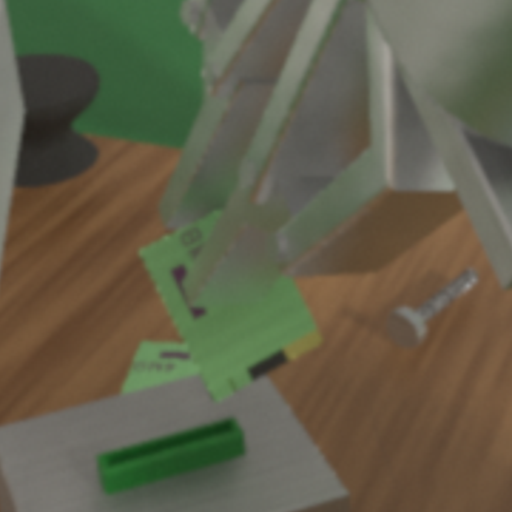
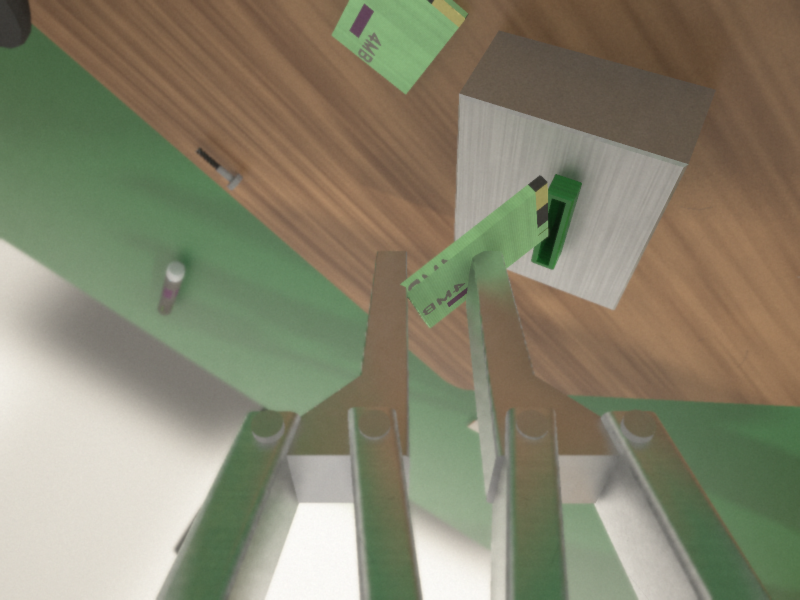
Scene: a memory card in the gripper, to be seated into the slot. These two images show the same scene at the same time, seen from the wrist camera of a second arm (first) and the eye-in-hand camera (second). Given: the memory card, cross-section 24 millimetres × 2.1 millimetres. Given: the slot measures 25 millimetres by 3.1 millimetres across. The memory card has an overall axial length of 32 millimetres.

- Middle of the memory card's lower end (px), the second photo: [545, 207]
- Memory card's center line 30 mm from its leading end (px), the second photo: [423, 302]
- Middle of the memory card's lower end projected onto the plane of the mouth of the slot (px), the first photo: [270, 411]
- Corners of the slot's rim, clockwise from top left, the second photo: [551, 198], [566, 203], [548, 266], [536, 261]
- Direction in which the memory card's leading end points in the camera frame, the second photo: [0.79, -0.62, 0.01]
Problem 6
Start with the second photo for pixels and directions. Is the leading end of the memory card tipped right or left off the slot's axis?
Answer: Right
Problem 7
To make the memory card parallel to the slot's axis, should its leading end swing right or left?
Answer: Left
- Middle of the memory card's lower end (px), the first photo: [269, 371]
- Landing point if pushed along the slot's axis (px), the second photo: [561, 173]
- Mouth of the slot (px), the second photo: [550, 234]
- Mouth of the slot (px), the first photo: [170, 442]
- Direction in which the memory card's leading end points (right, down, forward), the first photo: [0.44, 0.90, 0.02]
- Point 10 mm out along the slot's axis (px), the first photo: [167, 399]
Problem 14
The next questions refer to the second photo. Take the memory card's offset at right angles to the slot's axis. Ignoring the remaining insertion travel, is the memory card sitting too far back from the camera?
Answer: No.
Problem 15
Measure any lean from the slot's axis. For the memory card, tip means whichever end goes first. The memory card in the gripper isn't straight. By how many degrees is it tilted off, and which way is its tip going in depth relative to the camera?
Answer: 20°, tip toward the camera
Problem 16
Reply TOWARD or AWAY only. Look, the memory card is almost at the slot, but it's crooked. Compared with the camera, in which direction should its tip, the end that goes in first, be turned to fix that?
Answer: AWAY
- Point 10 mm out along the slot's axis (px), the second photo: [534, 268]
